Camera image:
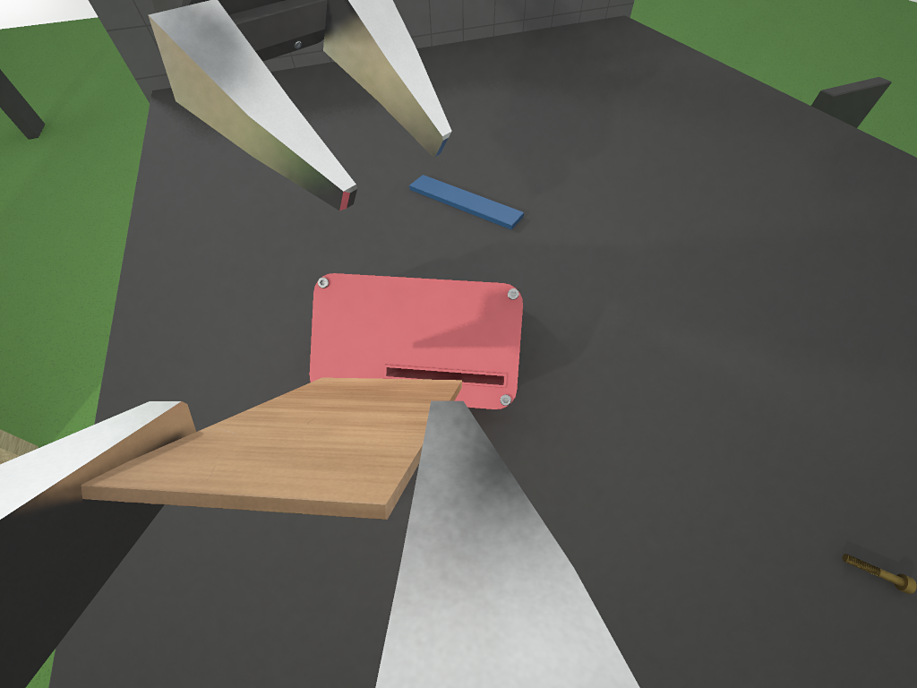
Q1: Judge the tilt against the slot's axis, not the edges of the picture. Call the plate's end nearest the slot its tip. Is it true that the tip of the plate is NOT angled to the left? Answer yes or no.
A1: yes
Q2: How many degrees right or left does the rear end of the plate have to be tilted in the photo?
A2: 4° right.
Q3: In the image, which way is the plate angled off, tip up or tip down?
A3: Tip up
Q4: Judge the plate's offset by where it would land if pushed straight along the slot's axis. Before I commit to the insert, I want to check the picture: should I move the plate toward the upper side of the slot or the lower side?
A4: Move it toward the lower side in the picture.
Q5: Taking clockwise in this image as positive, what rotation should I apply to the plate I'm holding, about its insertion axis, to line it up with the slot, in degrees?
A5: +4°
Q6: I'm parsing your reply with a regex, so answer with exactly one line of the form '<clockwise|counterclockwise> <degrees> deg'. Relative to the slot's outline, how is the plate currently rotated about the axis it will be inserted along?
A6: counterclockwise 4 deg
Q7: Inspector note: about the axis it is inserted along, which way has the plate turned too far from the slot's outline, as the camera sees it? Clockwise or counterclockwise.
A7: counterclockwise
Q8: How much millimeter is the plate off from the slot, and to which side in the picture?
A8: 17.7 mm to the left
